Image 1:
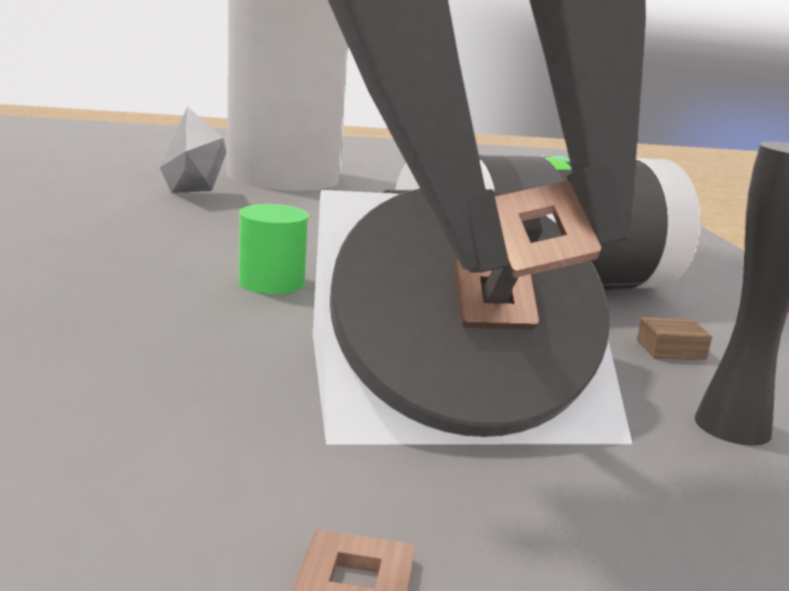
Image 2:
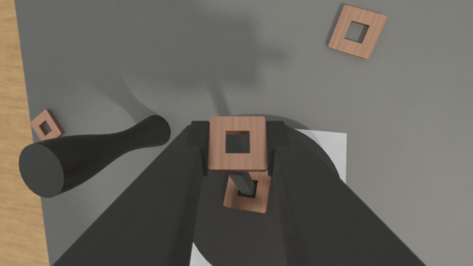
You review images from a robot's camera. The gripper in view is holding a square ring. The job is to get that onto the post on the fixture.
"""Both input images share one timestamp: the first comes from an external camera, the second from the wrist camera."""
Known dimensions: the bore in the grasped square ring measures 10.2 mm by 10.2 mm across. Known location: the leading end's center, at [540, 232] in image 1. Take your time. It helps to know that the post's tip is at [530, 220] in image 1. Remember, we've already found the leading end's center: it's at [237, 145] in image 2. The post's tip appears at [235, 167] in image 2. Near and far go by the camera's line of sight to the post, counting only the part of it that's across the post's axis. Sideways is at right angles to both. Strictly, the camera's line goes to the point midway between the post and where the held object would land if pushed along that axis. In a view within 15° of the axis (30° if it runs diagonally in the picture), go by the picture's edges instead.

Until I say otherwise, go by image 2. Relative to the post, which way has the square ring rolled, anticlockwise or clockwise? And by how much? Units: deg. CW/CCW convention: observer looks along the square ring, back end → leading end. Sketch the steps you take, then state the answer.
Across its leading end, its midline runs from [210, 145] to [265, 145]
Matched to the post, that would run from [210, 140] to [265, 150]
So it's rolled about 11° anticlockwise
So: 11 degrees anticlockwise
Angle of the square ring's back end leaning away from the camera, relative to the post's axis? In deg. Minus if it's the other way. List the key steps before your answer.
Leading end at [237, 145]
10 mm back along its center line: [237, 136]
If it were straight, that would be at [233, 135]
The difference has a component of 2.3 px nearer to the camera
At about 2.25 px/mm, that's 2.3 / 2.25 = 1.0 mm
Its back end leans asin(1.0 / 10) = 6° that way, so its leading end points further from the camera
So: -6
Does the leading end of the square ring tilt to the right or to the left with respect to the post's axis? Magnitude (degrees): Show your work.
Leading end at [237, 145]
10 mm back along its center line: [237, 136]
If it were straight, that would be at [233, 135]
The difference has a component of 3.8 px to the right
At about 2.53 px/mm, that's 3.8 / 2.53 = 1.5 mm
Its back end leans asin(1.5 / 10) = 9° that way, so its leading end points to the left
So: 9 degrees left
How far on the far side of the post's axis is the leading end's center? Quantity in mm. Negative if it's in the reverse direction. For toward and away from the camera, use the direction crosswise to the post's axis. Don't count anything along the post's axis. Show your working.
Image 2: leading end at [237, 145], post at [235, 167]
Image 1: leading end at [540, 232], post at [530, 220]
Let g be the gap along the axis, d the offset away from image 2's camera, and s the offset to the right in image 2
s ≈ 5.3 mm
In image 2 it looks 7.8 mm out along the axis: 0.36 g + 0.93 d - 0.06 s = 7.8
In image 1 it looks -1.8 mm out along the axis: 0.67 g - 0.31 d - 0.68 s = -1.8
Solving: g = 5.7 mm, d = 6.5 mm
So: 6.5
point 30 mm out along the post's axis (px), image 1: [566, 147]
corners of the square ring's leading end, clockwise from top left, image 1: [484, 208], [566, 189], [599, 258], [512, 279]
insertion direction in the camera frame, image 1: [-0.15, 0.53, 0.83]
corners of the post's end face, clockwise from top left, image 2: [231, 161], [242, 162], [240, 174], [228, 173]
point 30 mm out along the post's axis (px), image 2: [219, 140]
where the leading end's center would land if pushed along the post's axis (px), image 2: [239, 150]
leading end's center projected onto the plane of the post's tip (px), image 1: [534, 245]
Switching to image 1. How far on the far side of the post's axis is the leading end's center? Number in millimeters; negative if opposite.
-7.5
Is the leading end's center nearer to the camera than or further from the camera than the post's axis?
nearer
